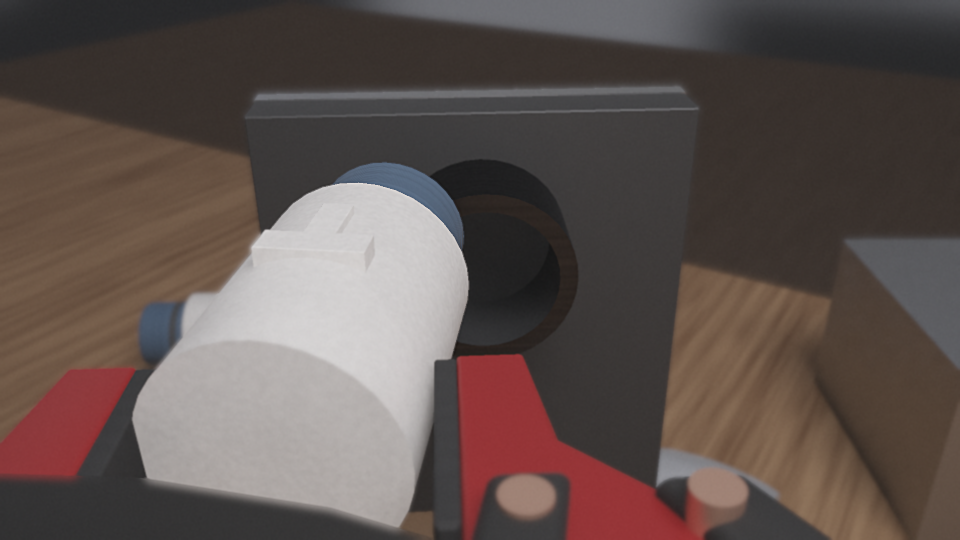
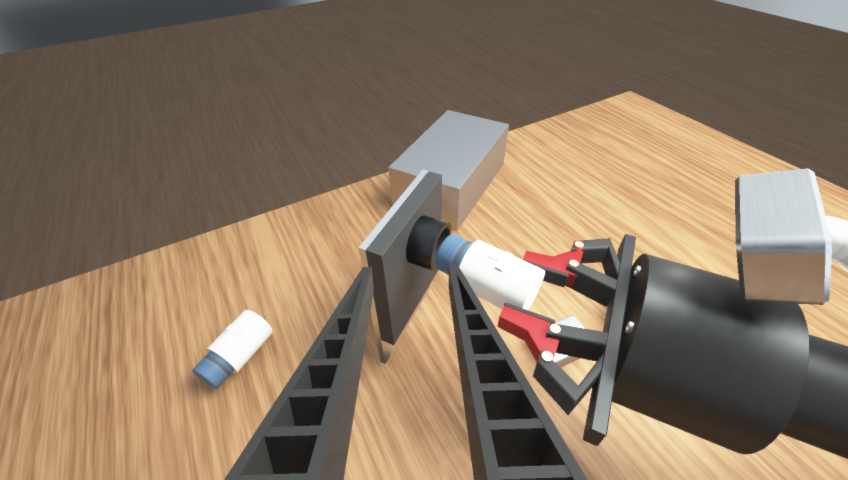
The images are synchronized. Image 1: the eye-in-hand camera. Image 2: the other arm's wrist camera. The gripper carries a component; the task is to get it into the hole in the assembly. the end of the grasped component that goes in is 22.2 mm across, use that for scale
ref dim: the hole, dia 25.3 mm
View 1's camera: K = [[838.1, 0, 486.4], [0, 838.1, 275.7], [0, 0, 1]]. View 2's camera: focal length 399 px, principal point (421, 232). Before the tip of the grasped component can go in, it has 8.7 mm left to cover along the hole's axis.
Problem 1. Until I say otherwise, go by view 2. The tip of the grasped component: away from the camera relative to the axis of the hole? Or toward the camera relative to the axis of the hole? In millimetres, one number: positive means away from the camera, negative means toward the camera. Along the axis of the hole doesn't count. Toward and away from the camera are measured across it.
-20.0
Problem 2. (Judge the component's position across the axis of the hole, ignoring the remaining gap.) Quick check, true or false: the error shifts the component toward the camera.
True
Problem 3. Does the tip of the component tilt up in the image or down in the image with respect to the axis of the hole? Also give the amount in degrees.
up, 7.7°
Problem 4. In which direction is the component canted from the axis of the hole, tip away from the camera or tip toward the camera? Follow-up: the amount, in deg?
away, 5.9°
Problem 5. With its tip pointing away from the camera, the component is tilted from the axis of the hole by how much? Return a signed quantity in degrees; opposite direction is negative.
5.9
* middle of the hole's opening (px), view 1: (485, 281)
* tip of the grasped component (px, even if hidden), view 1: (391, 229)
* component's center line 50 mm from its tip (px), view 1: (282, 442)
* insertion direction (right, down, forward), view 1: [-0.05, -0.46, 0.89]
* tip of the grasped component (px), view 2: (445, 251)
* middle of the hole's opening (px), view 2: (441, 247)
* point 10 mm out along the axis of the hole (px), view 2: (456, 251)
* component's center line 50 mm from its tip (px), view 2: (527, 292)
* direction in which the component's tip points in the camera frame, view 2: [-0.81, -0.40, 0.42]
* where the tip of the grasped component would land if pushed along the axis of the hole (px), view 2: (431, 246)
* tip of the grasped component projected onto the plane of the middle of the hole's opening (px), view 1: (394, 207)
